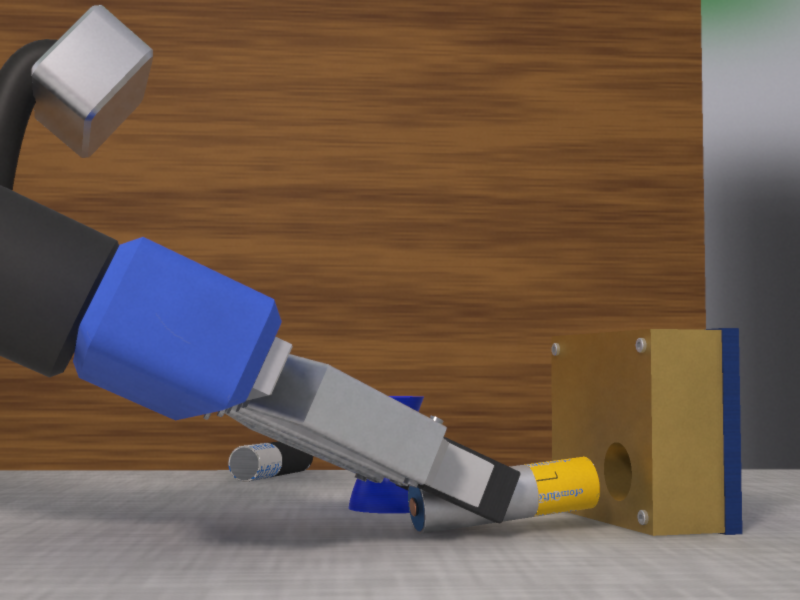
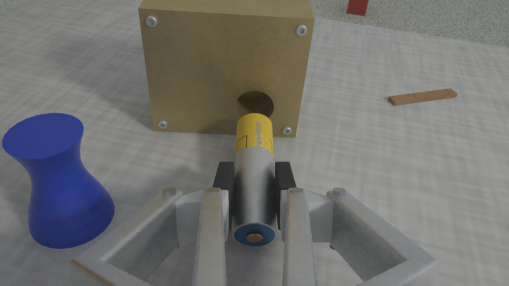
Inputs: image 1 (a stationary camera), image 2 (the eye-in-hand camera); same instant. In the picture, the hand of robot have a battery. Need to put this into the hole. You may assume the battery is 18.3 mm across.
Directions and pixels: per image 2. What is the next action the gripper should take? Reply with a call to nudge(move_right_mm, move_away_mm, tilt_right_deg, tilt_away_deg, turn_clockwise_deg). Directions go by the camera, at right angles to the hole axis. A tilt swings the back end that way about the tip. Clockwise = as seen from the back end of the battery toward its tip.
nudge(0.0, -3.5, 0, -6, 0)
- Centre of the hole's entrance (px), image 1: [617, 471]
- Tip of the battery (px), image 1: [588, 482]
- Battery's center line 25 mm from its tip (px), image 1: [524, 491]
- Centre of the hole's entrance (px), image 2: [254, 107]
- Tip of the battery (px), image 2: [254, 125]
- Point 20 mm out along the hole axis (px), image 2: [254, 130]
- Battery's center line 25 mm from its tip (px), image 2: [254, 161]
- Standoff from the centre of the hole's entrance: 12 mm
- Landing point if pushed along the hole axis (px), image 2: [254, 112]
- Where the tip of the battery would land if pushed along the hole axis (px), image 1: [618, 481]
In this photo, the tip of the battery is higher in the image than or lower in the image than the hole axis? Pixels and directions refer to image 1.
Lower
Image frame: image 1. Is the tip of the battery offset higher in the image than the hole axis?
No
